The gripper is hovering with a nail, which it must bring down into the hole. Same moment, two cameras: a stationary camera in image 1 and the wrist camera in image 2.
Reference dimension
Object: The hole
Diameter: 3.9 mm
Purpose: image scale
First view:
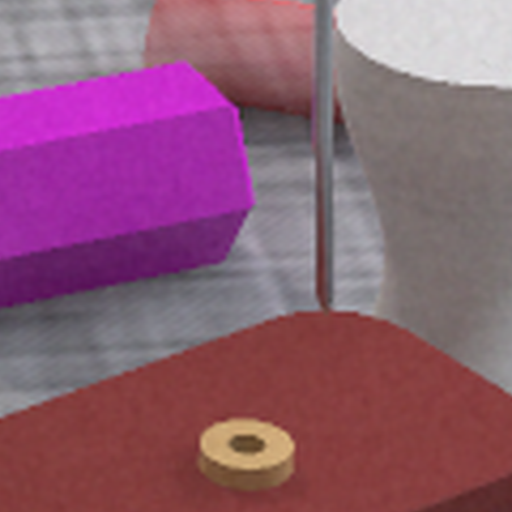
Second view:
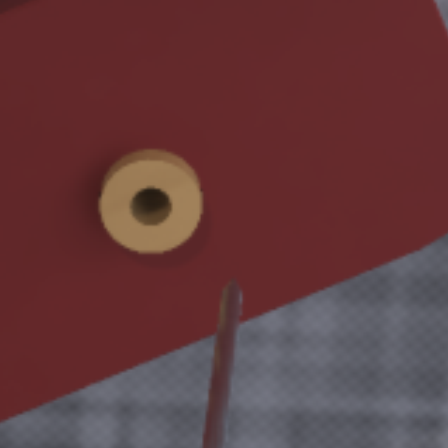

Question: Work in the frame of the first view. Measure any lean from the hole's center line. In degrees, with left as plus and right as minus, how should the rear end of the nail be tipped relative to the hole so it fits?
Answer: -4°
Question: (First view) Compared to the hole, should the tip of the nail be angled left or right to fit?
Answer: Left.
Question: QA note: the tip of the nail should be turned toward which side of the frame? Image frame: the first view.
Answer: Left
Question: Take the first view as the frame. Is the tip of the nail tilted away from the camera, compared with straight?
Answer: Yes
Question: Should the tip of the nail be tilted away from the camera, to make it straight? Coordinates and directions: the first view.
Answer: No
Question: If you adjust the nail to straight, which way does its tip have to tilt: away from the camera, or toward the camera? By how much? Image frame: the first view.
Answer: Toward the camera, 8 degrees
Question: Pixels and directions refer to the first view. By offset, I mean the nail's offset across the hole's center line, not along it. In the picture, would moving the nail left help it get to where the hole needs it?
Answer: Yes
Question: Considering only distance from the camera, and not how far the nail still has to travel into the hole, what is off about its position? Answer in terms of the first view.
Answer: It is too far from the camera
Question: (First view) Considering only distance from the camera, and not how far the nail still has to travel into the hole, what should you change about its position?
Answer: Move it closer to the camera
